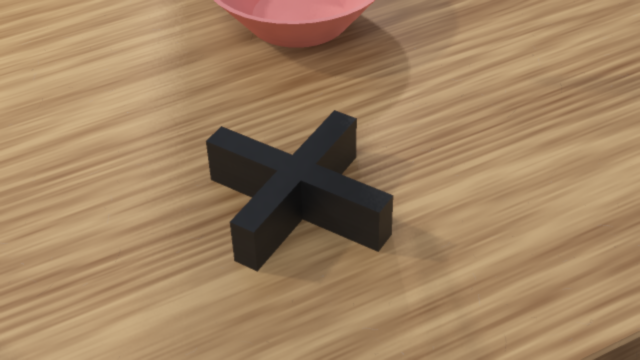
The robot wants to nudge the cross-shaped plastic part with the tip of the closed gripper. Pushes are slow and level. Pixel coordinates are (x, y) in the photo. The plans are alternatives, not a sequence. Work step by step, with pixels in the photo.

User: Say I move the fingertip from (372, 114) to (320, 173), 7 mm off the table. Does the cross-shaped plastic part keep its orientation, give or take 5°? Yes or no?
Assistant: Center of mass: (297, 187)
The line of the push goes through the center of mass.
That leaves almost no lever to turn it.
Answer: Yes

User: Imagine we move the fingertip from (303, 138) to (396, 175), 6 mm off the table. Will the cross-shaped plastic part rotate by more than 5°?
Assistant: Center of mass: (297, 187)
Looking along the push, its line passes 46 mm left of the center of mass.
Pushing on the left turns it clockwise.
Answer: Yes

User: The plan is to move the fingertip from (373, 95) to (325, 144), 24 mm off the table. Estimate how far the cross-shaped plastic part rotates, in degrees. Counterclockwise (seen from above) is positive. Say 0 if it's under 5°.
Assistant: Center of mass: (297, 187)
Looking along the push, its line passes 1 mm right of the center of mass.
That leaves almost no lever to turn it.
Answer: 0

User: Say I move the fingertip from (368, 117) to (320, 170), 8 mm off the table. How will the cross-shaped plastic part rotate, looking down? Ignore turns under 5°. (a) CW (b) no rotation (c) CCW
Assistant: Center of mass: (297, 187)
Looking along the push, its line passes 1 mm right of the center of mass.
That leaves almost no lever to turn it.
Answer: b

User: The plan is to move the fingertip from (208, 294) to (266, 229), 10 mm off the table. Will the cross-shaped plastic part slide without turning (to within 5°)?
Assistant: Center of mass: (297, 187)
The line of the push goes through the center of mass.
That leaves almost no lever to turn it.
Answer: Yes.

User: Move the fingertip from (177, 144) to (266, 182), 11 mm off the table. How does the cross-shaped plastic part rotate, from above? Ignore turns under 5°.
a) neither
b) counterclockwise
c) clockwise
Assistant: Center of mass: (297, 187)
Looking along the push, its line passes 1 mm right of the center of mass.
That leaves almost no lever to turn it.
Answer: a
